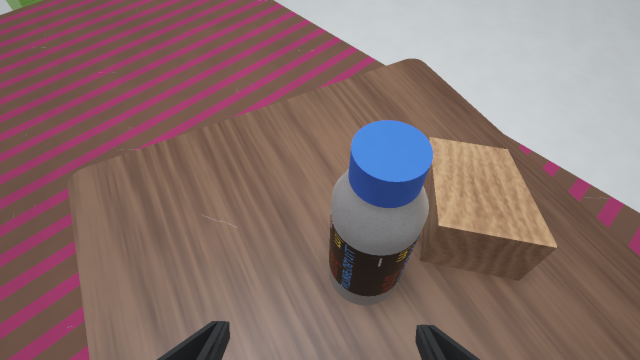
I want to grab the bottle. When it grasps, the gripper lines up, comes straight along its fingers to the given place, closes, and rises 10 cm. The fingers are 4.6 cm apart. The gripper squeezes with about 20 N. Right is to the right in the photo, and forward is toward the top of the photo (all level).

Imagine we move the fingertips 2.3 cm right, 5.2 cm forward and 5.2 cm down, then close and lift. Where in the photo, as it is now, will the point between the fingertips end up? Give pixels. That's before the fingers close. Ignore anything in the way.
[373, 239]

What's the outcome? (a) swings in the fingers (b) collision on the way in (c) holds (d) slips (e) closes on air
c

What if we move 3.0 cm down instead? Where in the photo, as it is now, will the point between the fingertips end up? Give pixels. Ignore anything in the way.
[322, 356]

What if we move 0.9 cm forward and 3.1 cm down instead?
[322, 326]

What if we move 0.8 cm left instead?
[291, 331]

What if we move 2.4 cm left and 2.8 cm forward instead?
[241, 230]

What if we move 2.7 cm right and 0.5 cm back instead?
[434, 354]
